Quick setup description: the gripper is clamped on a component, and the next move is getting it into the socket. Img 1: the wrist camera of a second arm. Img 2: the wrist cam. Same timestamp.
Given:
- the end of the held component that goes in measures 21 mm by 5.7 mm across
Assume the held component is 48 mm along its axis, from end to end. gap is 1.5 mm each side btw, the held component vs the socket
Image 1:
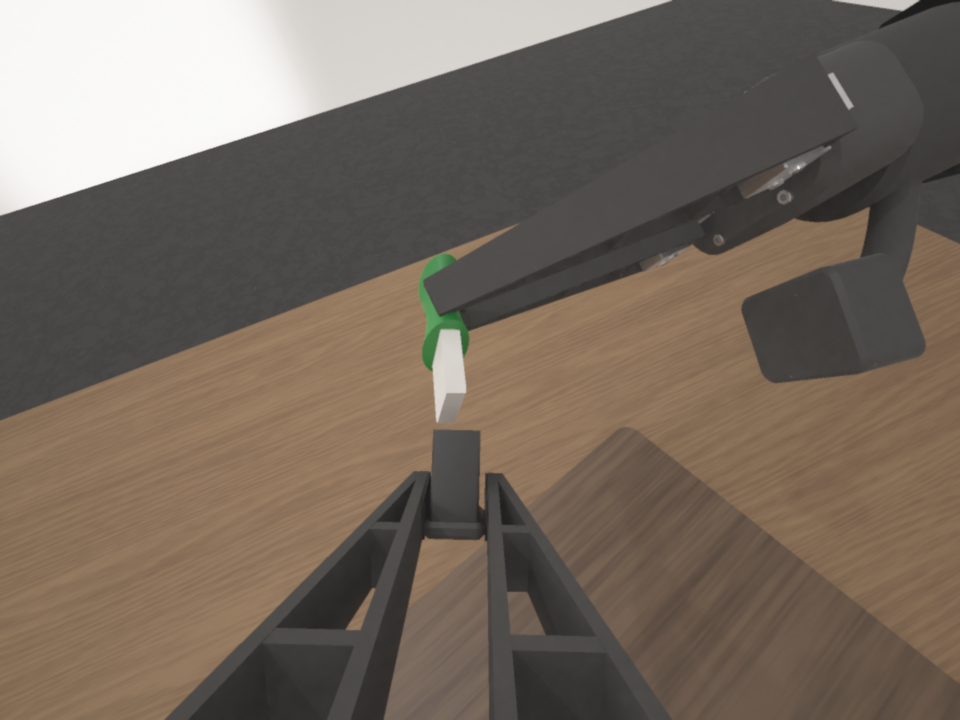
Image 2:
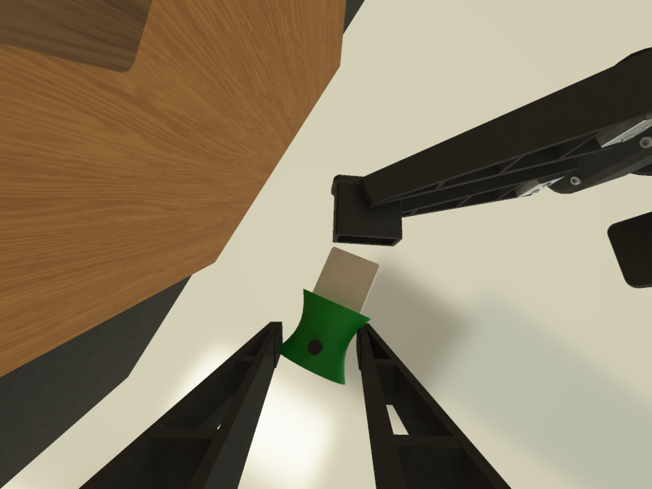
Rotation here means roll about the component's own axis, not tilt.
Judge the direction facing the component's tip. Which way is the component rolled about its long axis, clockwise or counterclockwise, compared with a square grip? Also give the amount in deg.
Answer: Clockwise, 8°
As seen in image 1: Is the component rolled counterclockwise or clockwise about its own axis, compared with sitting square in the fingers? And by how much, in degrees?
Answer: Clockwise, 8°
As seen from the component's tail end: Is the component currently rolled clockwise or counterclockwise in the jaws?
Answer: Counterclockwise
